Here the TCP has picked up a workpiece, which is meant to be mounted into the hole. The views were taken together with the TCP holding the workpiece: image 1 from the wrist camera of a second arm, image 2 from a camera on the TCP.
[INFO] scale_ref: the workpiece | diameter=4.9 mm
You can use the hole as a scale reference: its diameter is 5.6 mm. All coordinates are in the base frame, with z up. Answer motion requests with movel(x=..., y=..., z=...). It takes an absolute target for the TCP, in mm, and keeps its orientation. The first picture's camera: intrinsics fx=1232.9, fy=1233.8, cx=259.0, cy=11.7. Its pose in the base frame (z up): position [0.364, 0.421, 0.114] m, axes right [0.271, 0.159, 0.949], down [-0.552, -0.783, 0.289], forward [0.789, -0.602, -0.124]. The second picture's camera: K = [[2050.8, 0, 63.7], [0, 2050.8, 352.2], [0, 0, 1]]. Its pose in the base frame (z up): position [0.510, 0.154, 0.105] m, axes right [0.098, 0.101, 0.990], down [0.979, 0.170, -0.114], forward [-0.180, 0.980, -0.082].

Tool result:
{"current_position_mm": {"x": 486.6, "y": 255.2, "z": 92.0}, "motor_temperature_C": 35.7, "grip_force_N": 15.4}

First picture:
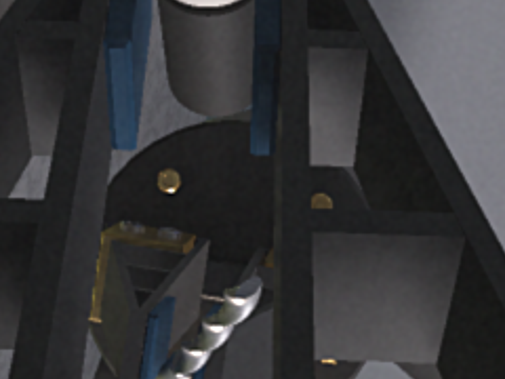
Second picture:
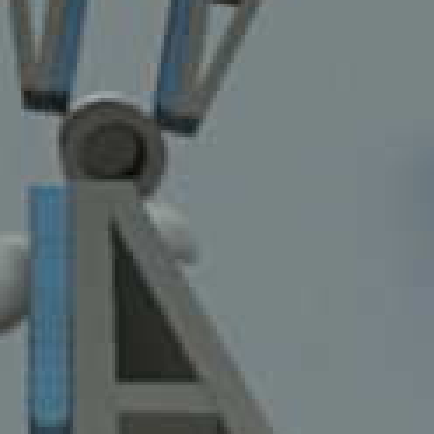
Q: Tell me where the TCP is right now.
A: {"x": 486.6, "y": 255.2, "z": 92.0}
